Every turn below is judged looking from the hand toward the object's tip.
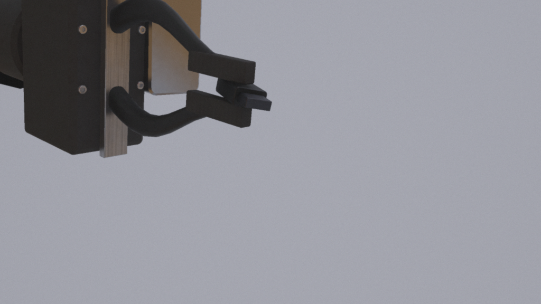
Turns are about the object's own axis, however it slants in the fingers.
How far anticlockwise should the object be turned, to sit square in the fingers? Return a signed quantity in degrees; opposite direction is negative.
-8
